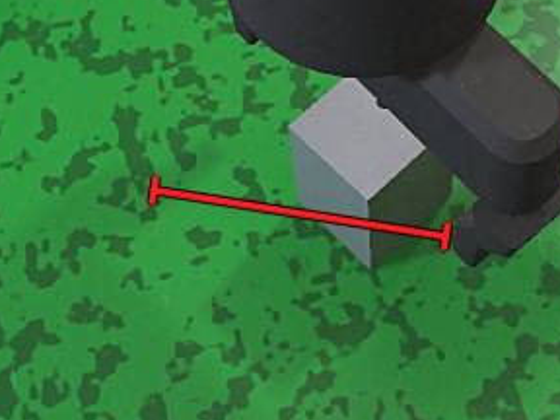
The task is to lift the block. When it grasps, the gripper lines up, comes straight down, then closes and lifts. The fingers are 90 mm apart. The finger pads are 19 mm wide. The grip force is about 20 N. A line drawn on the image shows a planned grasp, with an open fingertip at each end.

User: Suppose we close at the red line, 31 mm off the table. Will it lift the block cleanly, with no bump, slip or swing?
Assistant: No.
